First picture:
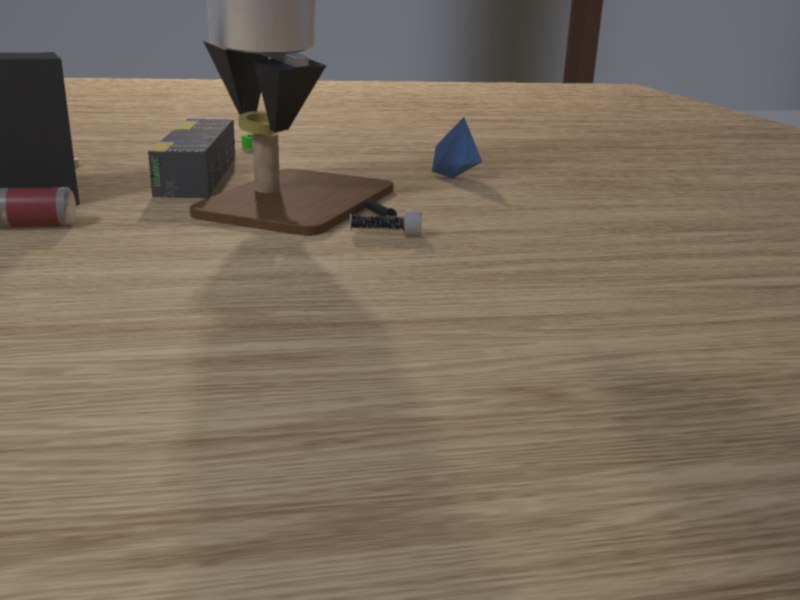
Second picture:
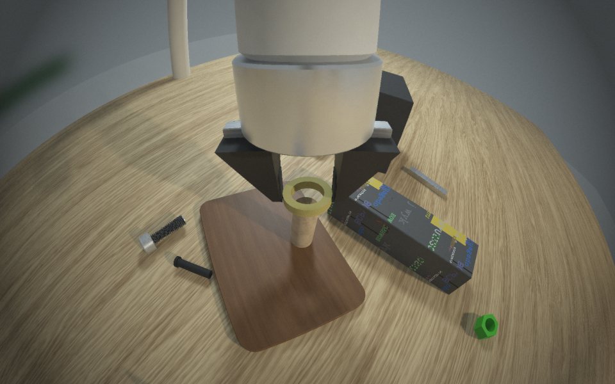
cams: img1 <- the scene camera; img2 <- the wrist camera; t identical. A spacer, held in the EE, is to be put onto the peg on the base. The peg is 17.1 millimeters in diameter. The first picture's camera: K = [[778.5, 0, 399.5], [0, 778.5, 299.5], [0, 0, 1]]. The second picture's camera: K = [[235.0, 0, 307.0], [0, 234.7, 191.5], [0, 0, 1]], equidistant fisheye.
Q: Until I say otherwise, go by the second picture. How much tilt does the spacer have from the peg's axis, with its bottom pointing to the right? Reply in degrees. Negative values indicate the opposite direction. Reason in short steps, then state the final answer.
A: Bottom at (307, 199)
10 mm back along its center line: (307, 187)
If it were straight, that would be at (309, 188)
The difference has a component of 2.0 px to the left
At about 1.64 px/mm, that's 2.0 / 1.64 = 1.2 mm
Its rear end leans asin(1.2 / 10) = 7° that way, so its bottom points to the right
=> 7
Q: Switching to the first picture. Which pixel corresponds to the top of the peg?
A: (265, 134)
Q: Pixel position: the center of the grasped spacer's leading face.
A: (262, 127)
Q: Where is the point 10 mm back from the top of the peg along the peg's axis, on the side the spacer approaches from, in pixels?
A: (264, 118)
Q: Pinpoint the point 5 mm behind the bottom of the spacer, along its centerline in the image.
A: (262, 119)
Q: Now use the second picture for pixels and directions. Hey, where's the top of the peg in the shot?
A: (306, 206)
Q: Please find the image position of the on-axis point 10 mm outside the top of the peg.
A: (308, 196)
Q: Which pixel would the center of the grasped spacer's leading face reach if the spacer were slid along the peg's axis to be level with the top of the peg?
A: (306, 204)
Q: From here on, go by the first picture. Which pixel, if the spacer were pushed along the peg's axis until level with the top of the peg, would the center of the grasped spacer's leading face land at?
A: (262, 134)
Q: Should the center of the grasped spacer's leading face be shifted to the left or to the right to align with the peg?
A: right
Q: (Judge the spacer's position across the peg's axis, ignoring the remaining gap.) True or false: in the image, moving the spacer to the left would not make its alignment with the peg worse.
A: False
